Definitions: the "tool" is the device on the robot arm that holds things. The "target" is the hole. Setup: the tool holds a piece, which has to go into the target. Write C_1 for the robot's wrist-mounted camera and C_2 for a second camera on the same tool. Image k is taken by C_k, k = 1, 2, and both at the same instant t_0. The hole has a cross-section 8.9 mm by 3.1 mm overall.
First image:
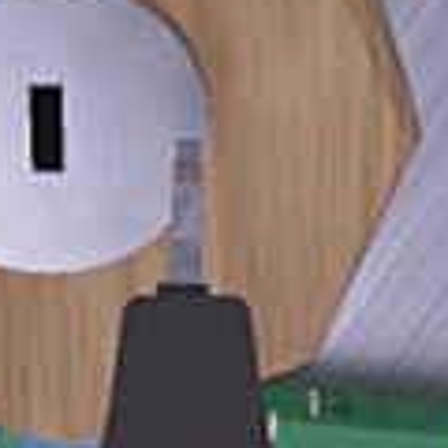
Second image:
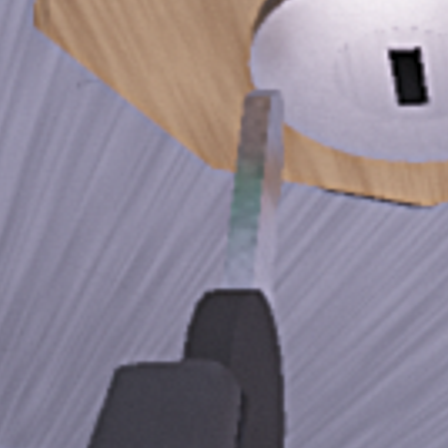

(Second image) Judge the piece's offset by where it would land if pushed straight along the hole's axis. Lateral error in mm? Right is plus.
-12.6 mm

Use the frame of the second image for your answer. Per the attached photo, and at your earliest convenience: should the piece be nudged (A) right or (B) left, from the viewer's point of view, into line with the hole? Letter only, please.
A
